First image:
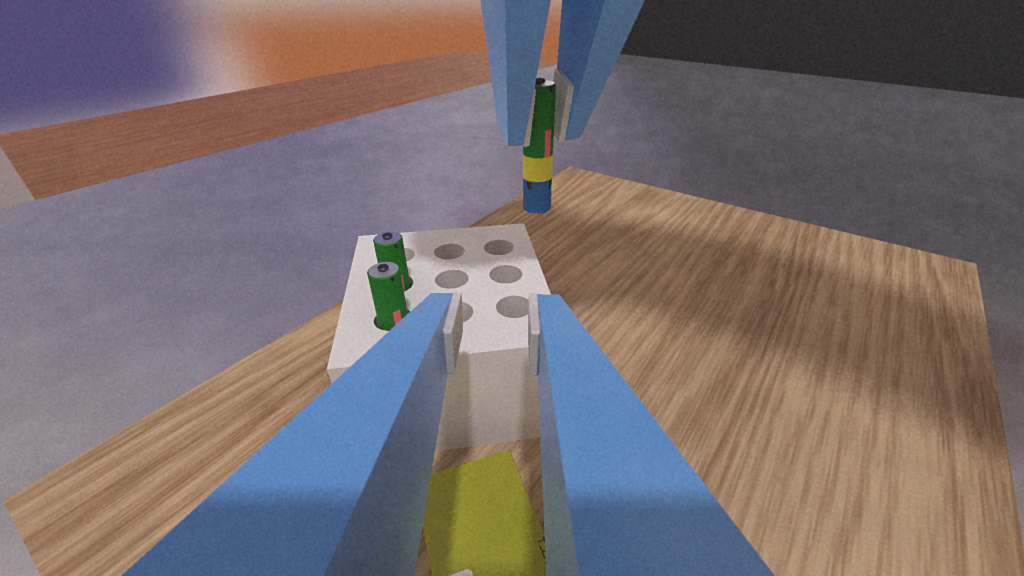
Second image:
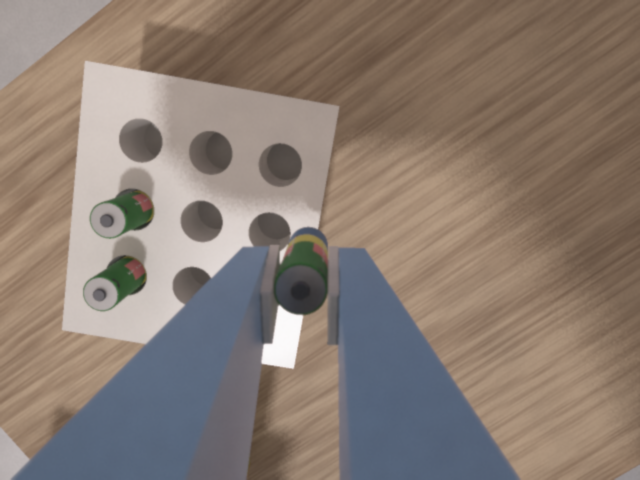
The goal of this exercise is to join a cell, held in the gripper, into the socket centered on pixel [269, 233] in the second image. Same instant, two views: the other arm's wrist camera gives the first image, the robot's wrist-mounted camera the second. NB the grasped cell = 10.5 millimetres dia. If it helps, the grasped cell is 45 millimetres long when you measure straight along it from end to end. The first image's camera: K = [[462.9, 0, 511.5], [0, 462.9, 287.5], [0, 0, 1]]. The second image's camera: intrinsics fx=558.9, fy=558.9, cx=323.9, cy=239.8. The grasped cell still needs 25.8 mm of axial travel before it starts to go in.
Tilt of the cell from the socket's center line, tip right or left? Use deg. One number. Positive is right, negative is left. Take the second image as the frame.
0
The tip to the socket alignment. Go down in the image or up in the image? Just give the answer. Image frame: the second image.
down
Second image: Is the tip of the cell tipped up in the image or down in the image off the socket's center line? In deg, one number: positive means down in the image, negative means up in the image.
+1
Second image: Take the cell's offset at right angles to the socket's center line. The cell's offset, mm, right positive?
13.1 mm
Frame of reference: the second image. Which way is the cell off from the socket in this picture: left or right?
right
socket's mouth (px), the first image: (505, 274)
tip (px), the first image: (536, 208)
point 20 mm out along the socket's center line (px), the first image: (505, 229)
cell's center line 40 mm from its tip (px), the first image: (539, 96)
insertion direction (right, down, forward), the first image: [0.01, 0.82, 0.58]
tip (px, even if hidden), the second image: (308, 245)
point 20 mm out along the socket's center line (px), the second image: (262, 246)
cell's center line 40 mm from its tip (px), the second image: (301, 284)
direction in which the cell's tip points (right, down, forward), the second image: [0.01, -0.18, 0.98]
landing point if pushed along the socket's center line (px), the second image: (311, 228)
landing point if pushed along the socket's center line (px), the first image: (535, 266)
